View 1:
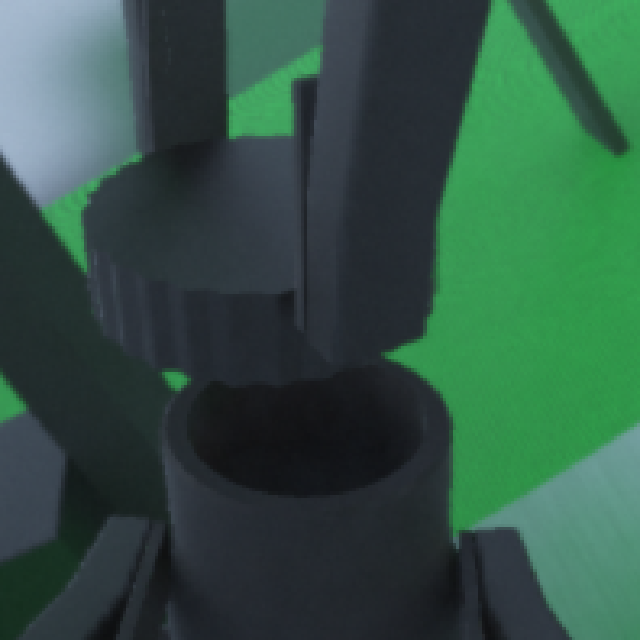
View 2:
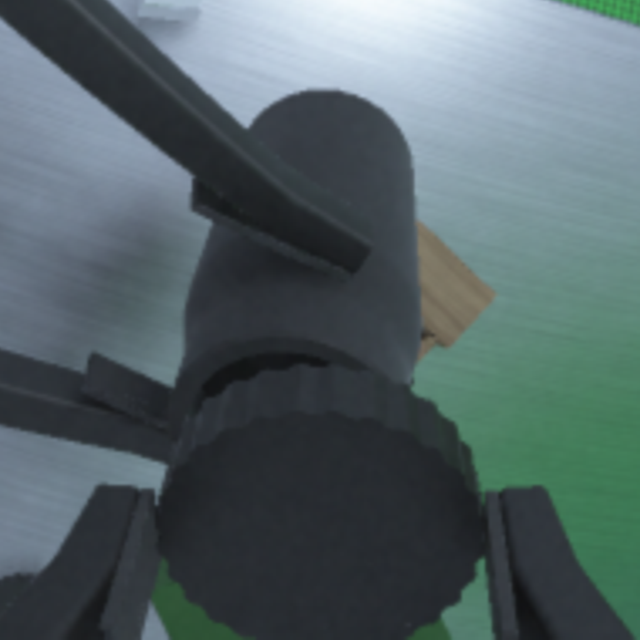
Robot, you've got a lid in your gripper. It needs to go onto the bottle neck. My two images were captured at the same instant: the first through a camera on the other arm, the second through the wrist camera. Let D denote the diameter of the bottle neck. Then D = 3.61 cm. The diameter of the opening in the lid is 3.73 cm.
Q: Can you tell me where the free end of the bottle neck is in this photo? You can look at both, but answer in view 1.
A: (306, 420)

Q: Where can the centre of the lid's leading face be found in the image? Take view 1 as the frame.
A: (263, 287)

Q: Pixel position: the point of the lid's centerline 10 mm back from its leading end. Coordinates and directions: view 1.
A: (259, 216)

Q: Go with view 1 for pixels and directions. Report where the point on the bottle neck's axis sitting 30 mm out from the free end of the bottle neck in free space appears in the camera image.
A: (297, 214)

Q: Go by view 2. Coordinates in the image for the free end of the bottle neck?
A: (287, 435)

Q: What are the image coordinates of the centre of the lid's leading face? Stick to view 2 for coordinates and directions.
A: (322, 491)

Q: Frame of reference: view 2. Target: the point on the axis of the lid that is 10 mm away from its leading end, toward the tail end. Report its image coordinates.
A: (320, 534)

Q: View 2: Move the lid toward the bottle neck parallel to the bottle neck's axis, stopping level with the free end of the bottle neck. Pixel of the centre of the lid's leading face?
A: (327, 424)

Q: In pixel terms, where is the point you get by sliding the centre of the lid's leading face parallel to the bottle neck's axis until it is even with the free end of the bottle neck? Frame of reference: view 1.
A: (270, 399)

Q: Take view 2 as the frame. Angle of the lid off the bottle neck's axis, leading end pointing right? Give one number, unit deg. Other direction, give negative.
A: -1

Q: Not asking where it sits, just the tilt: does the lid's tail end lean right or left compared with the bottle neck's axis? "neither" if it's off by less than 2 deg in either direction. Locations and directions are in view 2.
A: neither

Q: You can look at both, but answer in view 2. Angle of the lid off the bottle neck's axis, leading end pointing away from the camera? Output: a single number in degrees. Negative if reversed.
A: 0

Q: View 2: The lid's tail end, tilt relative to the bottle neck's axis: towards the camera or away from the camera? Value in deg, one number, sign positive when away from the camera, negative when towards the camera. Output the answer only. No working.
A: 0

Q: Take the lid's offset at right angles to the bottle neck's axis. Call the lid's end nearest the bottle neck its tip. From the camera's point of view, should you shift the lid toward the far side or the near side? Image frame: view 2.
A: The far side

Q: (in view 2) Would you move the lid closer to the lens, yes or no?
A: No

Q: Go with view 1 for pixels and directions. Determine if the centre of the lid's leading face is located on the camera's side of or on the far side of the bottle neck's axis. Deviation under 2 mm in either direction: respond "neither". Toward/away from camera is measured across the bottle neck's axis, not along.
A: far side
